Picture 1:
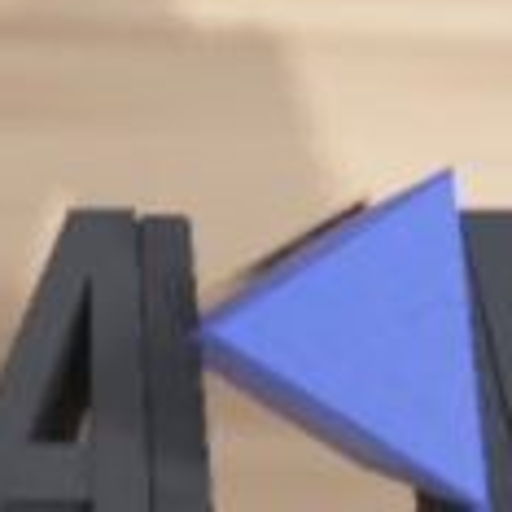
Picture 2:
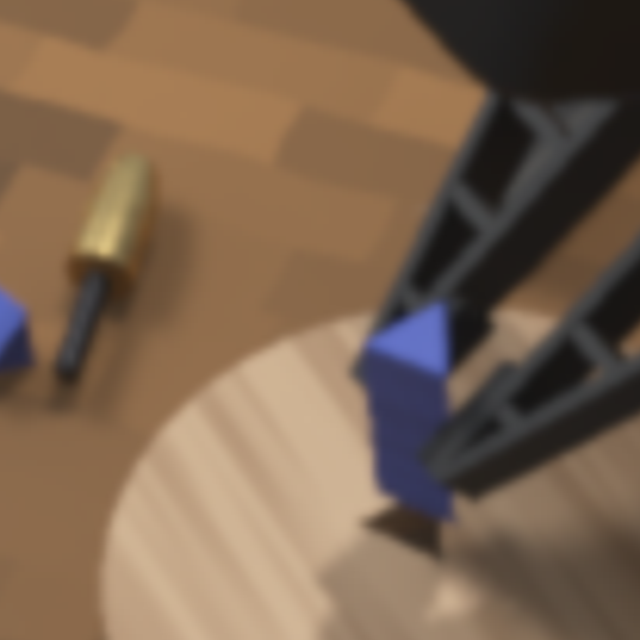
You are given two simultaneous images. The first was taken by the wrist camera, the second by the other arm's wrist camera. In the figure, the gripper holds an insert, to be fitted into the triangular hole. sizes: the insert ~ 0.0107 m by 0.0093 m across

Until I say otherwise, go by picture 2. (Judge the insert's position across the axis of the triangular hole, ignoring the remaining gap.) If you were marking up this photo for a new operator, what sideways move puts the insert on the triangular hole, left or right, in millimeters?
Left, 2 mm
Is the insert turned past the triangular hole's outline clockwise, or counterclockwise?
counterclockwise
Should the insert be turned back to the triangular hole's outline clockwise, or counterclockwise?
clockwise
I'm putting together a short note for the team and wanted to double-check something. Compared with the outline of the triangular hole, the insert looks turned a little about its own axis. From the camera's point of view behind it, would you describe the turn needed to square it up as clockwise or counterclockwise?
Clockwise
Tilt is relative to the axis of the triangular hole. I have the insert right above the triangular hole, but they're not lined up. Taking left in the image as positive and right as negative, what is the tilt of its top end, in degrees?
2°
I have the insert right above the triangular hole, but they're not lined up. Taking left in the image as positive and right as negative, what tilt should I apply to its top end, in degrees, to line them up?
-2°
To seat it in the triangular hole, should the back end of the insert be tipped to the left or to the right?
right
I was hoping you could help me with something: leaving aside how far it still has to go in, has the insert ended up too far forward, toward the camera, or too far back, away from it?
forward
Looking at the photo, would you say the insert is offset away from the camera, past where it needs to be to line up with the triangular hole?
No
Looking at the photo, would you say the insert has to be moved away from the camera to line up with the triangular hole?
Yes
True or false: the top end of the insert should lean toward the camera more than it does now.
False
